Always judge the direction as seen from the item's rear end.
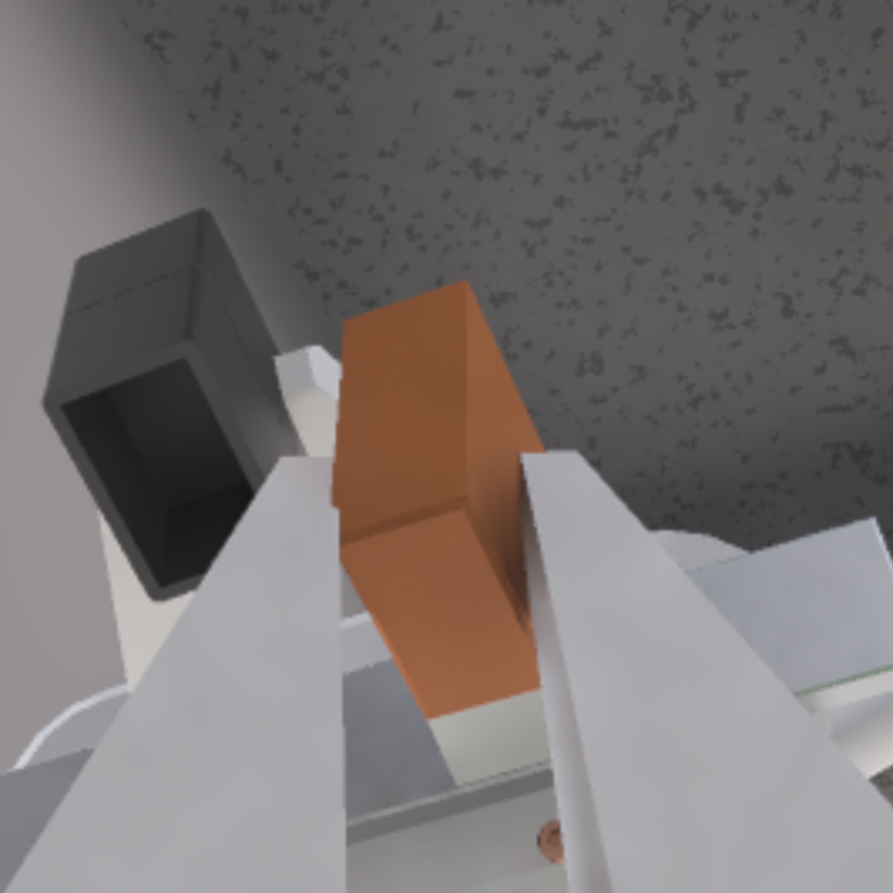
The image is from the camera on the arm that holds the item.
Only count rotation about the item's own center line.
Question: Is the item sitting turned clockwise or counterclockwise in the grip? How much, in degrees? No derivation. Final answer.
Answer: counterclockwise, 22°
